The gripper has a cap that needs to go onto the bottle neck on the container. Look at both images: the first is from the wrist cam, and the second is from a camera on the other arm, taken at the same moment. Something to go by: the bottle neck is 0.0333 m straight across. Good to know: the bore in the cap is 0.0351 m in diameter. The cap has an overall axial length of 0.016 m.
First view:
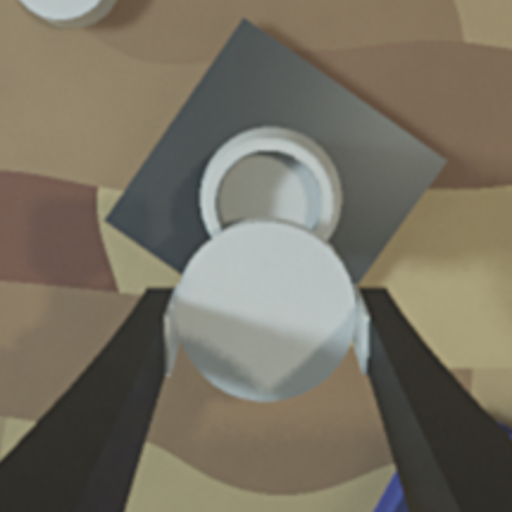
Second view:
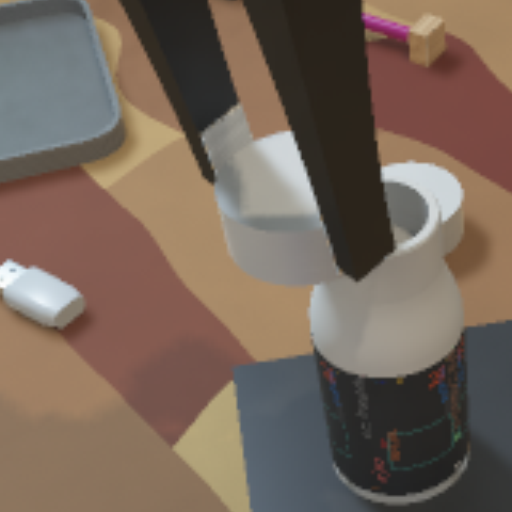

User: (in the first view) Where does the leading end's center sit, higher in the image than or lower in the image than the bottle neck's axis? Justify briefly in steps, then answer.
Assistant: Leading end at [268, 298], bottle neck at [268, 203]
Gap along the axis ≈ 8.0 mm
Pushed straight on, it lands at [269, 292]
Its miss has a component of 88.1 px toward the bottom of the picture
Scale that way ≈ 3.96 px/mm
Offset = 88.1 / 3.96 = 22.2 mm
So: Lower
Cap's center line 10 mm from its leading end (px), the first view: [266, 306]
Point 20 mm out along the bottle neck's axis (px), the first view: [266, 208]
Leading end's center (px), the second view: [308, 233]
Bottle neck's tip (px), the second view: [375, 213]
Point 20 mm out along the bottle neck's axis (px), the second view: [368, 149]
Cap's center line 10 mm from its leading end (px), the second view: [302, 200]
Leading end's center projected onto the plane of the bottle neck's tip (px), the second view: [312, 258]

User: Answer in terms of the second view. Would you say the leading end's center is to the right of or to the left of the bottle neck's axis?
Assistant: Left

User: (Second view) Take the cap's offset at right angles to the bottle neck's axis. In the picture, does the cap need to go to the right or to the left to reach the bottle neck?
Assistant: It needs to go to the right.
